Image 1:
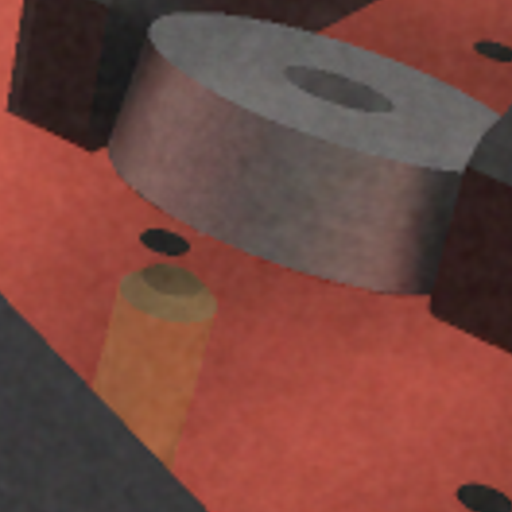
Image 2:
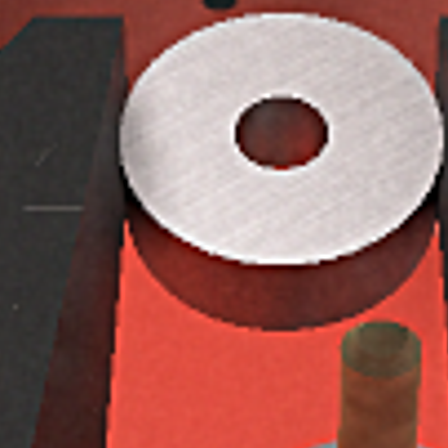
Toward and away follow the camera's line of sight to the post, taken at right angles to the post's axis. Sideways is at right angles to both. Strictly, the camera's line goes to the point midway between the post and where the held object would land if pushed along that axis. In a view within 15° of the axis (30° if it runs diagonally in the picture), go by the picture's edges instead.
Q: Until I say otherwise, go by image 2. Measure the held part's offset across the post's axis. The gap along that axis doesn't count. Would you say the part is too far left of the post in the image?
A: Yes
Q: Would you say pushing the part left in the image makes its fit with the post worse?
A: Yes
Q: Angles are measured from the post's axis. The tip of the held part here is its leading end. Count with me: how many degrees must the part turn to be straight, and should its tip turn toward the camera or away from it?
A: 11.6 degrees, toward the camera.
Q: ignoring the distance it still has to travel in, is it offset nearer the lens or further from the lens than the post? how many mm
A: further from the lens, 3 mm
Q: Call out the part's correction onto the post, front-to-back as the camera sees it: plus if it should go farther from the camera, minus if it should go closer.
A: -3 mm
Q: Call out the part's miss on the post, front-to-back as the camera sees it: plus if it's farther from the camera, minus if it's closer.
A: +3 mm
